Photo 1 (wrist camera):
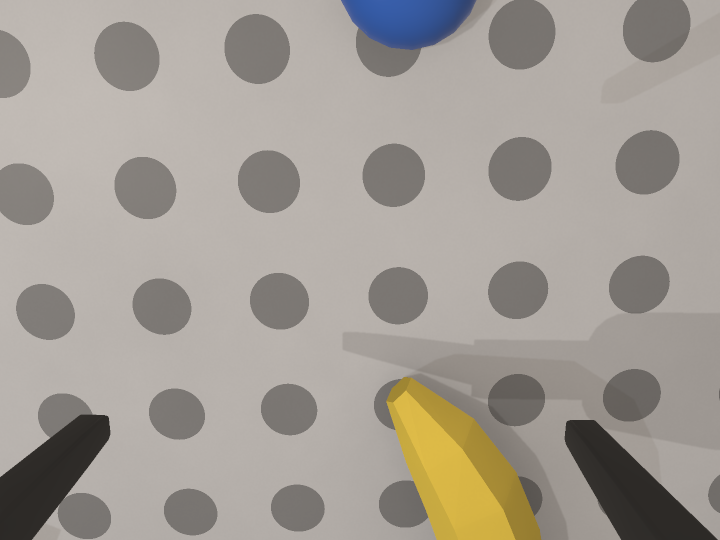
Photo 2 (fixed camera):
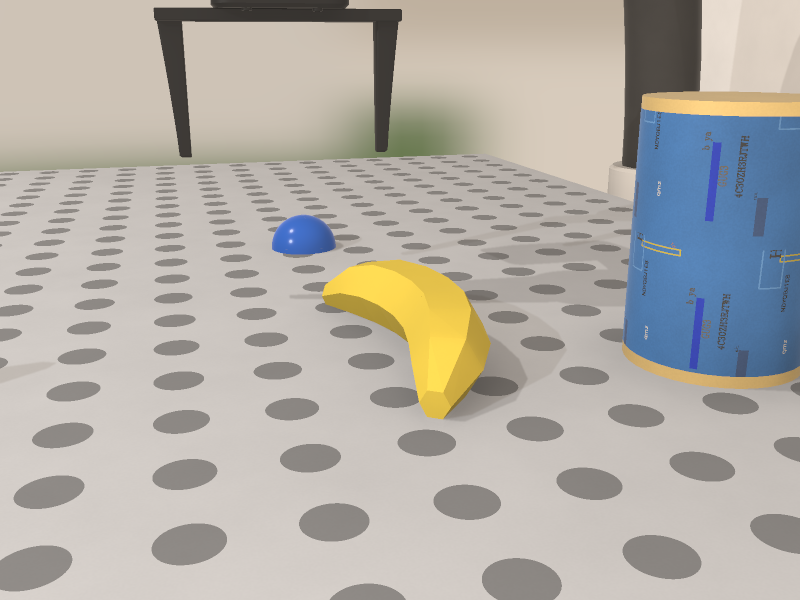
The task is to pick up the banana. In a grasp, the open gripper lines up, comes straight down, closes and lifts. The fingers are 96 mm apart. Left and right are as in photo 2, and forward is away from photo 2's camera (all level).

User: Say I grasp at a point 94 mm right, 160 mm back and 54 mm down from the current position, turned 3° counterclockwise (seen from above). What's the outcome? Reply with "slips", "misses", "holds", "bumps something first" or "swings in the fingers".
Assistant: misses
